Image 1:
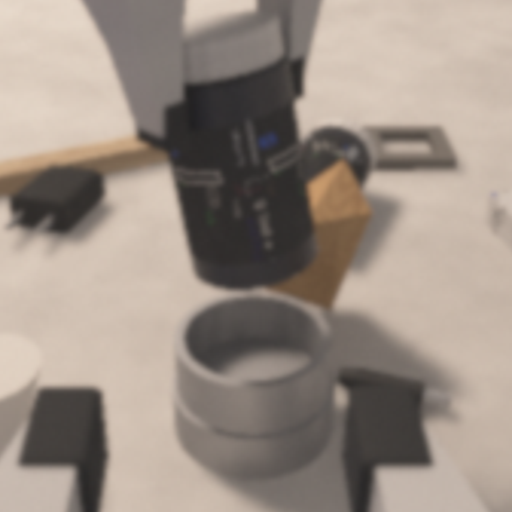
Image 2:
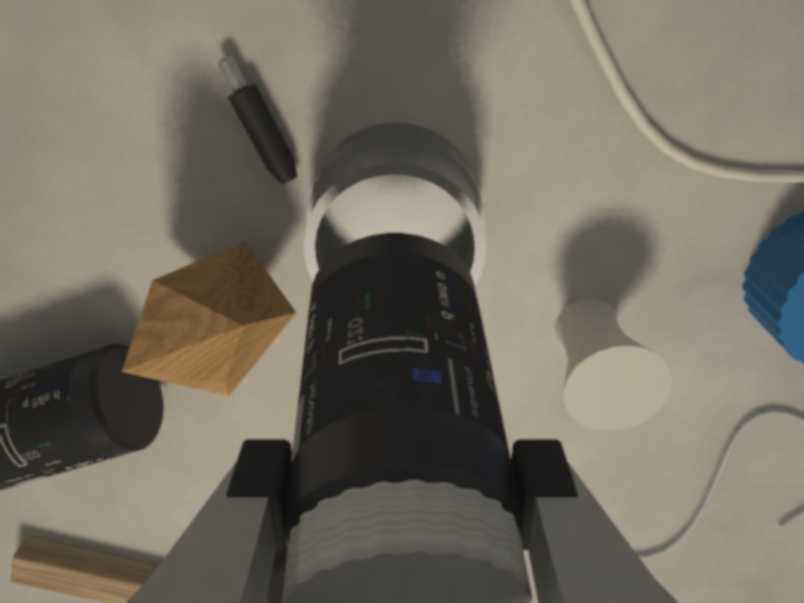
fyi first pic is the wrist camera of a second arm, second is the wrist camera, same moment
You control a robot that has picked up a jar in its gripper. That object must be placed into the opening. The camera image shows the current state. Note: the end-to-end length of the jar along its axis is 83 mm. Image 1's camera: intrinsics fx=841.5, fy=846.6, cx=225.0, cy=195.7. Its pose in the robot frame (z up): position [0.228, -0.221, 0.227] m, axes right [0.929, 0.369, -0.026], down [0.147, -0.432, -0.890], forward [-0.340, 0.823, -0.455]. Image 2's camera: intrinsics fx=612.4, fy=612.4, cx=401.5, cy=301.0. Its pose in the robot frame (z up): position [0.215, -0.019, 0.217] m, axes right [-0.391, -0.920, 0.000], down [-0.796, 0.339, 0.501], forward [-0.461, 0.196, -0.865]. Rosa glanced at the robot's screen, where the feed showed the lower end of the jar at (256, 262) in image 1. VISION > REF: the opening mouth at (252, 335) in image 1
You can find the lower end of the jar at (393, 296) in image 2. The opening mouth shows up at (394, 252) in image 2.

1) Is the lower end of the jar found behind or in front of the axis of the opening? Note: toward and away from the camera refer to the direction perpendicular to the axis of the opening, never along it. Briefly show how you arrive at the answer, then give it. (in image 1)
Image 1: leading end at (256, 262), opening at (252, 335)
Image 2: leading end at (393, 296), opening at (394, 252)
Let g be the gap along the axis, d the offset away from image 1's camera, and s the offset to the right in image 1
s ≈ 1.6 mm
In image 1 it looks 24.9 mm out along the axis: 0.8 g + 0.59 d = 24.9
In image 2 it looks -0.2 mm across the axis (right is positive): -0.71 d - 0.71 s = -0.2
Solving: g = 32.1 mm, d = -1.3 mm
Answer: in front
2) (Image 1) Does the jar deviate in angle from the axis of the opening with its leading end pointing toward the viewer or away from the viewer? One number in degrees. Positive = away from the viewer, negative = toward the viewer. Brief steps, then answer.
If it were straight, the jar would be seen about 58° from end-on
It's seen about 64° from end-on
Its back end leans 64 - 58 = 6° away from the viewer, so its leading end points toward the viewer
Answer: -6
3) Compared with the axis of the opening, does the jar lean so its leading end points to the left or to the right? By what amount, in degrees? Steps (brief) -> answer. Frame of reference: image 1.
Leading end at (256, 262)
50 mm back along its center line: (230, 127)
If it were straight, that would be at (254, 129)
The difference has a component of 24.4 px to the left
At about 3.06 px/mm, that's 24.4 / 3.06 = 8.0 mm
Its back end leans asin(8.0 / 50) = 9° that way, so its leading end points to the right
Answer: right, 9°
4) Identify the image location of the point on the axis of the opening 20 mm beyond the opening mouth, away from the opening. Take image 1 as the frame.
(251, 289)
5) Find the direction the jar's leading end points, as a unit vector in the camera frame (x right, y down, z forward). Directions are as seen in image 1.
[0.18, 0.92, 0.36]
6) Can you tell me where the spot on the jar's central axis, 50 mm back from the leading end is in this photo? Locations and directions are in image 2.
(400, 449)
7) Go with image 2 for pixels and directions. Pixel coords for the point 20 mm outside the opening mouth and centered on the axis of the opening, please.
(394, 281)
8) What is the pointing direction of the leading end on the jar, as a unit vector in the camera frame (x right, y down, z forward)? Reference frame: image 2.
[-0.04, -0.65, 0.76]
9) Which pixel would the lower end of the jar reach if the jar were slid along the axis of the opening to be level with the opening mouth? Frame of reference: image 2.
(394, 246)
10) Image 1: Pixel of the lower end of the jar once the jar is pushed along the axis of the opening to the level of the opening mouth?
(256, 337)
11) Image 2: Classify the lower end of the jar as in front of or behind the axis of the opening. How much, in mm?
in front, 2.0 mm
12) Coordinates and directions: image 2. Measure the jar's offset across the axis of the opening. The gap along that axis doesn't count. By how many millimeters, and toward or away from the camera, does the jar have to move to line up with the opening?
2.0 mm away from the camera.
